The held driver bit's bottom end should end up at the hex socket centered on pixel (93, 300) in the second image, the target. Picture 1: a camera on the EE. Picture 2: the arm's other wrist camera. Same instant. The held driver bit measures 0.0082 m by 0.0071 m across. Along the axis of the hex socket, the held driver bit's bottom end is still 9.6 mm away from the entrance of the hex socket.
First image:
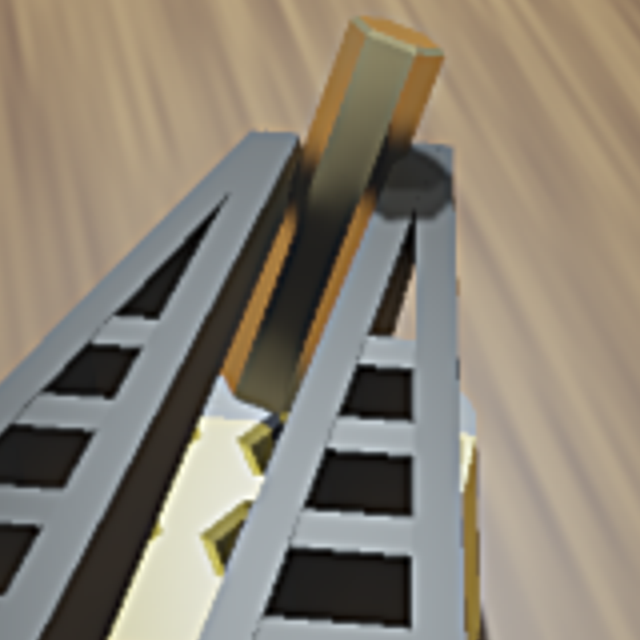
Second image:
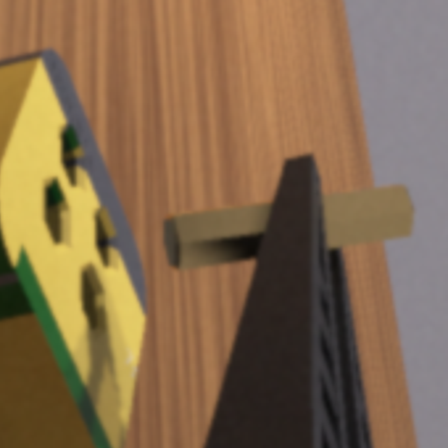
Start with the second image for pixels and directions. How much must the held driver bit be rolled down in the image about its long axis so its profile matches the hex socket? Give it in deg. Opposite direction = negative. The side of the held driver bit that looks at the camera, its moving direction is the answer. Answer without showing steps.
+1.1

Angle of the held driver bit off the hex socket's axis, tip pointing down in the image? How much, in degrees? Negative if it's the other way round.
-4.0

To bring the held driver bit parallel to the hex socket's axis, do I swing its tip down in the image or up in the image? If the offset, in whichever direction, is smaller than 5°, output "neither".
neither

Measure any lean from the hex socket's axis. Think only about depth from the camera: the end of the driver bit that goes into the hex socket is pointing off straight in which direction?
Toward the camera

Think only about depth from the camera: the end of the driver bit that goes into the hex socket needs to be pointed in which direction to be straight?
Away from the camera

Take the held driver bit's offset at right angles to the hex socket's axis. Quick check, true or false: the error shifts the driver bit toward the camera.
False

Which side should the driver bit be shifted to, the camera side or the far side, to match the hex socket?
The camera side, 6 mm.
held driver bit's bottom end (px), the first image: (263, 394)
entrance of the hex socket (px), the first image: (261, 539)
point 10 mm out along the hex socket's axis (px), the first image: (250, 451)
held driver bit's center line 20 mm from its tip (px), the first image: (342, 184)
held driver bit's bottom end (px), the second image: (169, 242)
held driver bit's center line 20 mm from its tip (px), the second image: (312, 222)
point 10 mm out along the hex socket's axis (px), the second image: (168, 283)
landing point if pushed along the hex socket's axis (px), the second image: (99, 258)
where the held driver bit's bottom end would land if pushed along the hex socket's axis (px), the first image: (272, 478)
